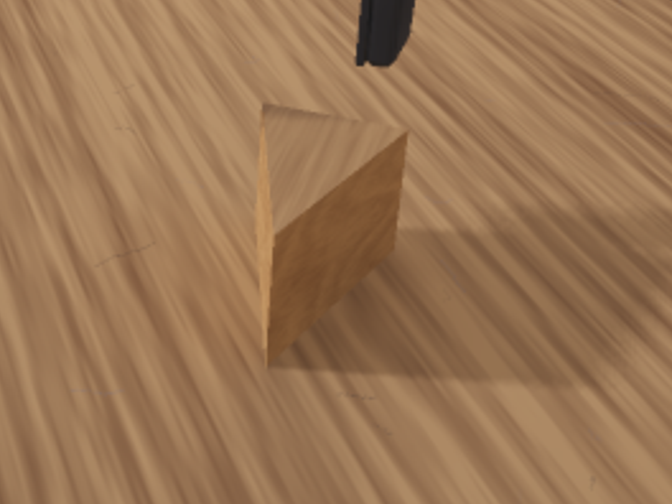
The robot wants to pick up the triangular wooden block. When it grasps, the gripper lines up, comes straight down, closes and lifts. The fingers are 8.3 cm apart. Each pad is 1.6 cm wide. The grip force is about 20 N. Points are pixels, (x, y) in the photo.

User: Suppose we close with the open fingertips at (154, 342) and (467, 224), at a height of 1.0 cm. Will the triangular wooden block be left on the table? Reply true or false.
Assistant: false
